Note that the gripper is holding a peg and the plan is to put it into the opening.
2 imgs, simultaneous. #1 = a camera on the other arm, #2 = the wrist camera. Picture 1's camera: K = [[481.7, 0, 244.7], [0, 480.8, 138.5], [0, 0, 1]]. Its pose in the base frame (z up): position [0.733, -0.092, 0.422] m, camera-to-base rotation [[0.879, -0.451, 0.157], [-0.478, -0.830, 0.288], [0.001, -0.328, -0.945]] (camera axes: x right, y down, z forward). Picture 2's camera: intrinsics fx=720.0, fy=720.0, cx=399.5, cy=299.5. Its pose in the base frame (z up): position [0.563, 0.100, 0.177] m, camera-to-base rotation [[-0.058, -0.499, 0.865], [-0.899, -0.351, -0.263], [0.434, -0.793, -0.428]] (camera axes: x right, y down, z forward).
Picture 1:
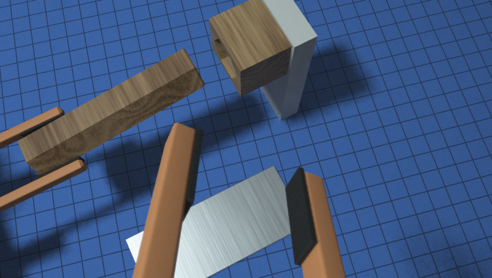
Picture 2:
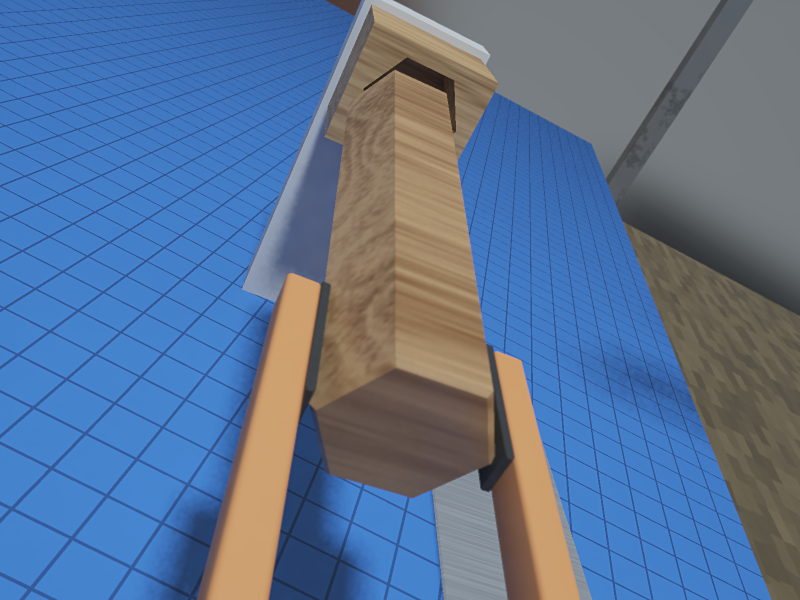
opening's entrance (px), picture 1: [225, 59]
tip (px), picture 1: [194, 66]
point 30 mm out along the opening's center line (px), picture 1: [186, 78]
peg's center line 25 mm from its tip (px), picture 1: [163, 84]
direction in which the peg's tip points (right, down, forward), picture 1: [0.87, -0.50, 0.03]
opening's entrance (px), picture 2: [410, 110]
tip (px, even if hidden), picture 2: [399, 123]
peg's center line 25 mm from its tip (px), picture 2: [400, 160]
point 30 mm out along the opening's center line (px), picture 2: [417, 138]
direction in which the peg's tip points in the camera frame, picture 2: [-0.01, -0.60, 0.80]
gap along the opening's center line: 21.0 mm
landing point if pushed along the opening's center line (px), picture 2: [396, 104]
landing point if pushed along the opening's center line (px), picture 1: [221, 53]
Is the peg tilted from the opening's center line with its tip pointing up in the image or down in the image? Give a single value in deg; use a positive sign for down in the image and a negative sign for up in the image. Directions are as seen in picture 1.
-4
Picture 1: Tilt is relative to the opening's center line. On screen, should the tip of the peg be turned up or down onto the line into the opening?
down
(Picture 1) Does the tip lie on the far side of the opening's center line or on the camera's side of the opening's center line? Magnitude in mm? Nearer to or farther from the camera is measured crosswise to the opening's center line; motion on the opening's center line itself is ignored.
2.6 mm to the far side
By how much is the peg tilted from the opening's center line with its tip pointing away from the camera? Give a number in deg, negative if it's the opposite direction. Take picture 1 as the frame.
-7
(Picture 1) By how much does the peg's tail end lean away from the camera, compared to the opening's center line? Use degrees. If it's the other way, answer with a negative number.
7
